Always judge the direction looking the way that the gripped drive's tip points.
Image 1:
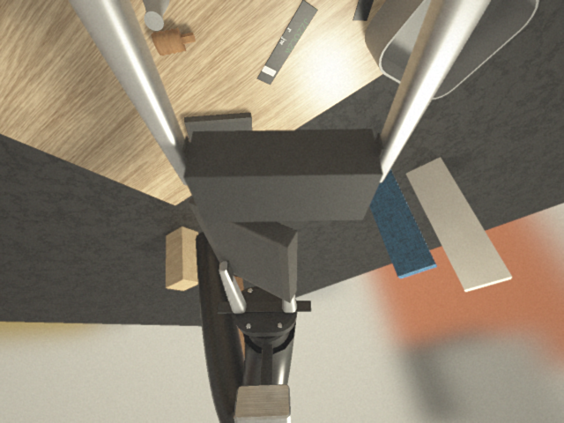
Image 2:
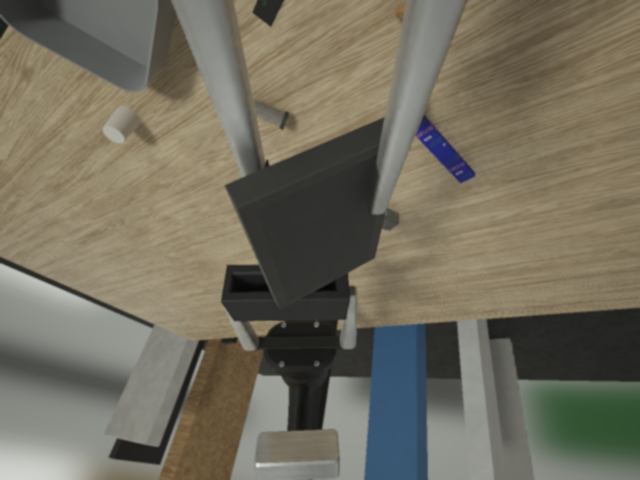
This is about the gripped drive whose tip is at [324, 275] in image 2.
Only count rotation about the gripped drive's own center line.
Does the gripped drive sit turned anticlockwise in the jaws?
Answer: Yes
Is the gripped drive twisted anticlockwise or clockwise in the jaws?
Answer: Anticlockwise
